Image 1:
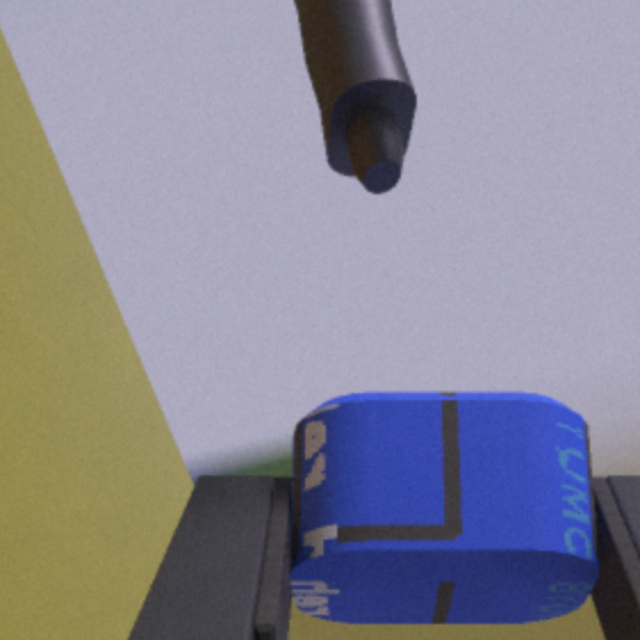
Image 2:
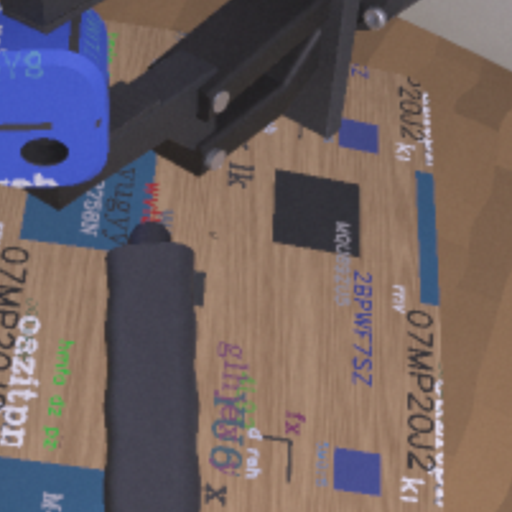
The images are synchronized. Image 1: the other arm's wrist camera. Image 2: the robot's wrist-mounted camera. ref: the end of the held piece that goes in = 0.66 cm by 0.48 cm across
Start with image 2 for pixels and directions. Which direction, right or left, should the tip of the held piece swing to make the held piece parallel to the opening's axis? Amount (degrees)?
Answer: 1° right

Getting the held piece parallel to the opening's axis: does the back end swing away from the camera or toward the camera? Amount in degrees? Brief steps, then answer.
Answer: Tip at (149, 228)
30 mm back along its center line: (151, 409)
If it were straight, that would be at (150, 386)
The difference has a component of 25.8 px away from the camera
At about 4.48 px/mm, that's 25.8 / 4.48 = 5.8 mm
Its back end leans asin(5.8 / 30) = 11° that way, so its tip points toward the camera
Final answer: 11° toward

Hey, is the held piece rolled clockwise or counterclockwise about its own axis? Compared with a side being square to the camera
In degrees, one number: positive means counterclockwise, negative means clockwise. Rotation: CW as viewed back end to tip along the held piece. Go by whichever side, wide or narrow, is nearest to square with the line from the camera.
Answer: 6

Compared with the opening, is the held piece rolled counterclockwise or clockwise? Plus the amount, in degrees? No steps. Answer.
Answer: 6° counterclockwise
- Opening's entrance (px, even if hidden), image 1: (387, 430)
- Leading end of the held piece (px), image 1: (382, 177)
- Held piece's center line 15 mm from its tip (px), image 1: (351, 49)
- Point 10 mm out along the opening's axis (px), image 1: (386, 341)
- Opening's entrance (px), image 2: (44, 152)
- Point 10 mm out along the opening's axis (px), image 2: (40, 194)
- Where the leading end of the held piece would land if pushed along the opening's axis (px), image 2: (149, 153)
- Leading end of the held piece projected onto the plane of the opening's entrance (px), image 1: (383, 345)

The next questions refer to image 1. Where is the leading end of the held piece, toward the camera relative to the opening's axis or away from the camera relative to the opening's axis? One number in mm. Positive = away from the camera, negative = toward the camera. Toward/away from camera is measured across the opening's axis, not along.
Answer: -16.7
